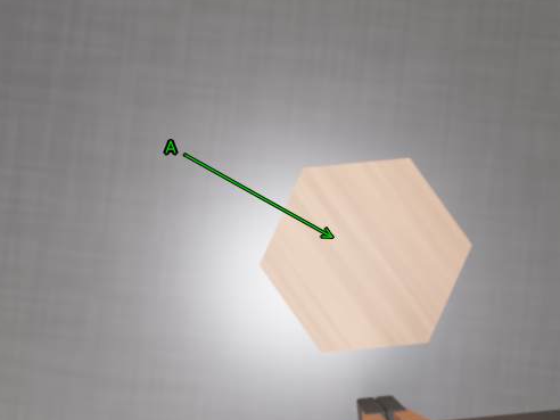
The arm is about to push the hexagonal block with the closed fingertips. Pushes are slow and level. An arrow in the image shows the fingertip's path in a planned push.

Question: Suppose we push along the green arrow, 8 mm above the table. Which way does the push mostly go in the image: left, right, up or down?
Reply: right

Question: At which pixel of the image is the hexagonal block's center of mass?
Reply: (362, 256)

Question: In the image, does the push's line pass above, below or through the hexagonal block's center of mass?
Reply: Through it

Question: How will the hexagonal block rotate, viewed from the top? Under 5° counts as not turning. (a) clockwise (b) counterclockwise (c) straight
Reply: c
